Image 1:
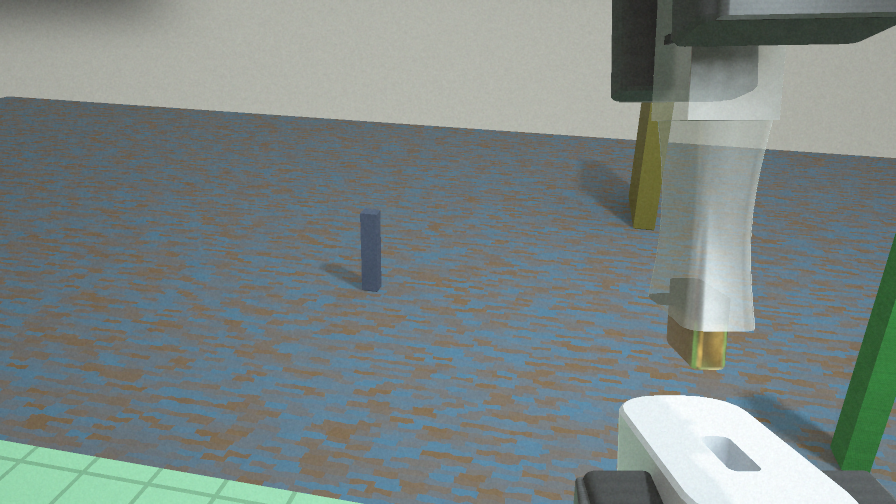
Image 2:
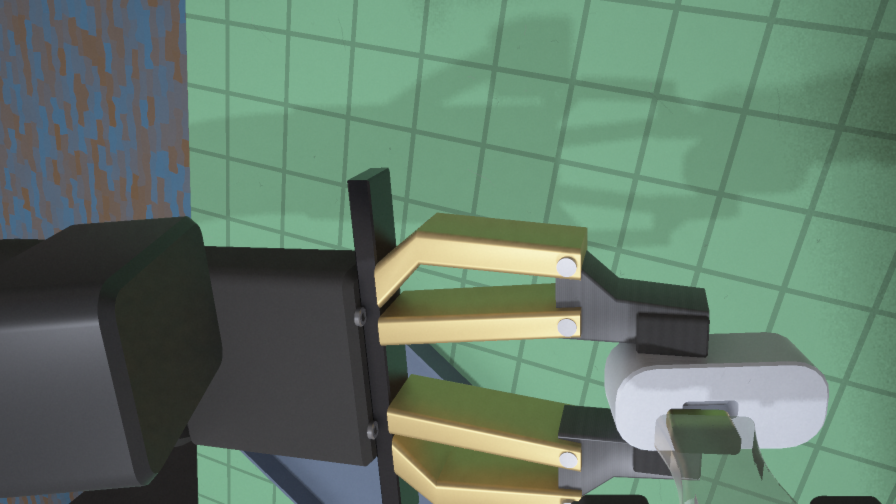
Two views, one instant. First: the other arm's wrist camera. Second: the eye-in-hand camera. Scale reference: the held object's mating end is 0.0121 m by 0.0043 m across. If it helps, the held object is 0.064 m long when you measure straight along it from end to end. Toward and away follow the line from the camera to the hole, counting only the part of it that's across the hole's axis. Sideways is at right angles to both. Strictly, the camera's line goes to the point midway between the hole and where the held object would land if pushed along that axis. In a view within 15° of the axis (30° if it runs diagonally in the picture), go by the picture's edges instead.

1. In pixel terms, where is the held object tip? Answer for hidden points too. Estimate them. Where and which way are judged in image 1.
(693, 354)
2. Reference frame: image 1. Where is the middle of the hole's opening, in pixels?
(728, 452)
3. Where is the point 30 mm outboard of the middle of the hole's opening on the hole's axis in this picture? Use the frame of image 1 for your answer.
(738, 253)
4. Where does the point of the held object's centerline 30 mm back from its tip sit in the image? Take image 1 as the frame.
(709, 126)
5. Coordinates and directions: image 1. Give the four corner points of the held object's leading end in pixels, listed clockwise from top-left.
(665, 340), (694, 340), (726, 369), (693, 369)
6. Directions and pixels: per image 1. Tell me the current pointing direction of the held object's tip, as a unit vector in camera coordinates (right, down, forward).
[0.00, 0.98, 0.18]
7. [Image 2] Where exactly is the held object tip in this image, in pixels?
(696, 417)
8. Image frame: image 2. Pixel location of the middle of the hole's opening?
(710, 410)
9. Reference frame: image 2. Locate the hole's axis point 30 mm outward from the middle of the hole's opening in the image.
(760, 496)
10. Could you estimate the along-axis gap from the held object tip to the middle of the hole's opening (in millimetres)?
17 mm
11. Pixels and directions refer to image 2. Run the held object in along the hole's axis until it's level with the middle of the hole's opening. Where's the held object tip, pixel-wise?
(673, 375)
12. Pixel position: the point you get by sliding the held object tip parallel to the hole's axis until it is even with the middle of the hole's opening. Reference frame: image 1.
(688, 478)
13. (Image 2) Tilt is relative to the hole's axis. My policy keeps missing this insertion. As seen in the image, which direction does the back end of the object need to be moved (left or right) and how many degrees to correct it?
Right, 3 degrees
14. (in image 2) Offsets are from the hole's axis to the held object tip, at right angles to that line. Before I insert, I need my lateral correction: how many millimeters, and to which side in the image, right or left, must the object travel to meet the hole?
3 mm, right
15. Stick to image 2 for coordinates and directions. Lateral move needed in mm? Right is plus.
3 mm
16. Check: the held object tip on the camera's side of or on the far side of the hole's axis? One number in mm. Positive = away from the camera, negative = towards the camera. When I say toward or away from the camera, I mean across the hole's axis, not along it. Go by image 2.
-12
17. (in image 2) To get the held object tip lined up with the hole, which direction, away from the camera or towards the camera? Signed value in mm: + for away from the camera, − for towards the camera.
+12
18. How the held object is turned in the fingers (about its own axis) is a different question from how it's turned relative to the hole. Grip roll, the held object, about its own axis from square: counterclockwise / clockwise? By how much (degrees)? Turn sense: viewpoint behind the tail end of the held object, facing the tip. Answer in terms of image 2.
counterclockwise, 3°
